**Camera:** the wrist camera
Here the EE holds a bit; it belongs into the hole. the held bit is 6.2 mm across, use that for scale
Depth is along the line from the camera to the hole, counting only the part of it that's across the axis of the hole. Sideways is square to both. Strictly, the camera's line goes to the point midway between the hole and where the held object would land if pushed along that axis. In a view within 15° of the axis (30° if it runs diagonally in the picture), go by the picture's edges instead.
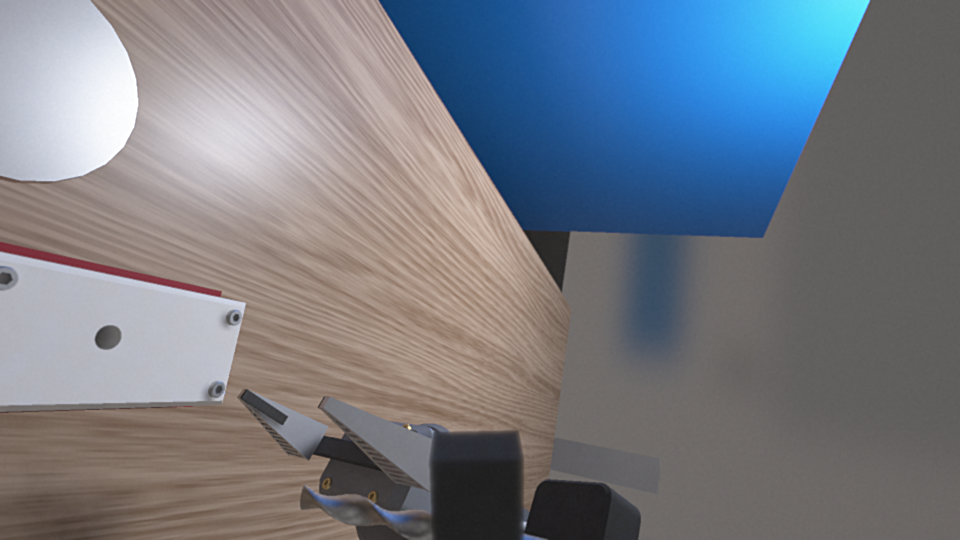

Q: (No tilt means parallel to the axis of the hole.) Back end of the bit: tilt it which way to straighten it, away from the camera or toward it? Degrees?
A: Toward the camera, 14°
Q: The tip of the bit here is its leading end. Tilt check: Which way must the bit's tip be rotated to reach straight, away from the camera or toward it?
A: The tip must be rotated 14° away from the camera.
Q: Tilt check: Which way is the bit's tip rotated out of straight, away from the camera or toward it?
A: The tip is rotated 14° toward the camera.
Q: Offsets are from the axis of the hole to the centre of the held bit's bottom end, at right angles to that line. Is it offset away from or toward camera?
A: Away
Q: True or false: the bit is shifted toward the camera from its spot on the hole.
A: False
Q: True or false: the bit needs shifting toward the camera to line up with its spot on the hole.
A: True
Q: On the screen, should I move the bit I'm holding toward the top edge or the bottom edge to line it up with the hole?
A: top
